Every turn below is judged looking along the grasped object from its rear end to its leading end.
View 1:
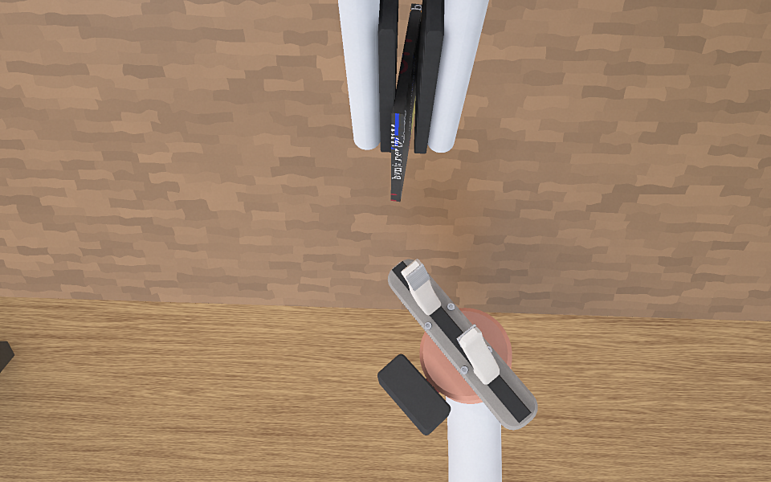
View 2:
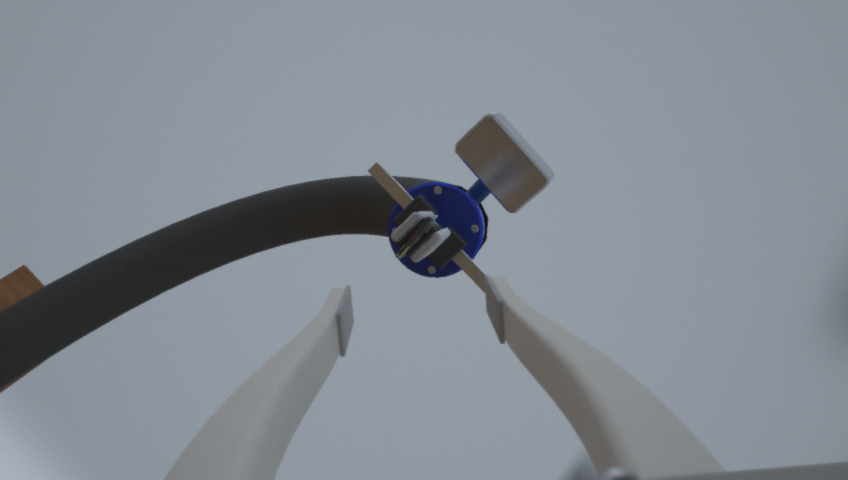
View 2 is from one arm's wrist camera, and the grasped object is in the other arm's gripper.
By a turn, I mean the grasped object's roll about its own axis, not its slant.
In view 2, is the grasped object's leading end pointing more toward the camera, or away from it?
Toward
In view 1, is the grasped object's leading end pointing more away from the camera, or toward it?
Away
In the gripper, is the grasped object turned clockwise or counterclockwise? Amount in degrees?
6.3° clockwise
